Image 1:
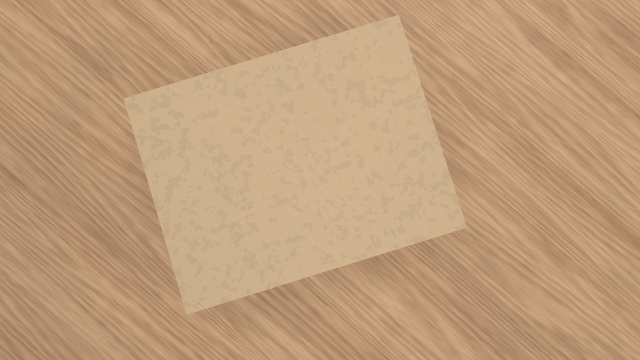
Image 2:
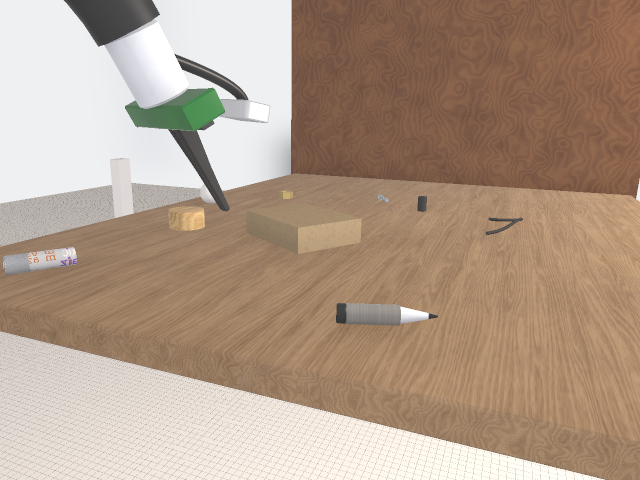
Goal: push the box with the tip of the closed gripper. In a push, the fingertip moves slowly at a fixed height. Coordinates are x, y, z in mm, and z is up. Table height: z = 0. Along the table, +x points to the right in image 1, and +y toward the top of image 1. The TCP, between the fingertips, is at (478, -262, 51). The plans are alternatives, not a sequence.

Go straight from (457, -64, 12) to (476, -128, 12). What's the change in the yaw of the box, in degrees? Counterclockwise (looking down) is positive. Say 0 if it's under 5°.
-23

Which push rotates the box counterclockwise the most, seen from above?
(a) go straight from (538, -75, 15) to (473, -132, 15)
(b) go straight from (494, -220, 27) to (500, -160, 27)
(b)

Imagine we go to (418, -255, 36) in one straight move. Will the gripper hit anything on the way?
No

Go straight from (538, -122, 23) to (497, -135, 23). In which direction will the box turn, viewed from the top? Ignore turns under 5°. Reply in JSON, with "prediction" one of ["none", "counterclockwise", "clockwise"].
{"prediction": "none"}

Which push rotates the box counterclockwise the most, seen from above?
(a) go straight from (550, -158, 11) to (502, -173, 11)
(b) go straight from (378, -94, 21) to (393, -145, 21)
(b)
